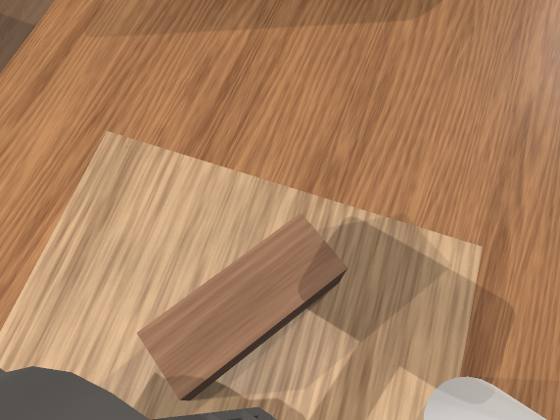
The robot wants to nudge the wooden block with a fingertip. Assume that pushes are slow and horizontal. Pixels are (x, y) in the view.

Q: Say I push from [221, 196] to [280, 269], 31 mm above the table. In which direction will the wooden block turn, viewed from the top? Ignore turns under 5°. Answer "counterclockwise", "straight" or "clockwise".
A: clockwise
